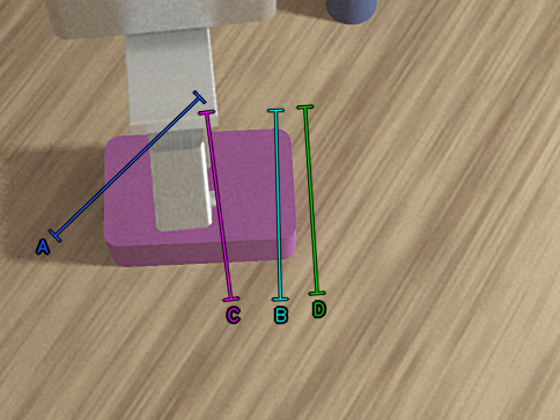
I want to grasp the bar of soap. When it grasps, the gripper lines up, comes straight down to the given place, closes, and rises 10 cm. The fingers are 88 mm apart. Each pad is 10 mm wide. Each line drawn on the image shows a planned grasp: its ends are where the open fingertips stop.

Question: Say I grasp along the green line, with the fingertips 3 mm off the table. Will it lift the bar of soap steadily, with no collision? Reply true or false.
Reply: false
